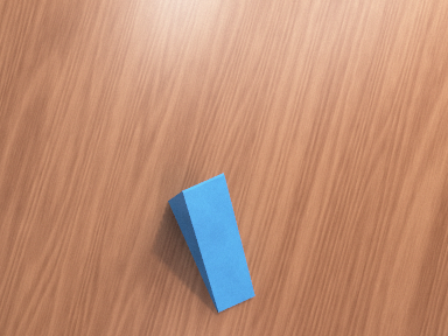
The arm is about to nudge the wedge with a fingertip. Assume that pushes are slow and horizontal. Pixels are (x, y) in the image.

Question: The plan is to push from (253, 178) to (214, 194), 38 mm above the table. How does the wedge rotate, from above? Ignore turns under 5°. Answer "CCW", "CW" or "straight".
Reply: CCW

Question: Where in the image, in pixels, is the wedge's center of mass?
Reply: (209, 230)

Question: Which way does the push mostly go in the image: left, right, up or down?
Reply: left
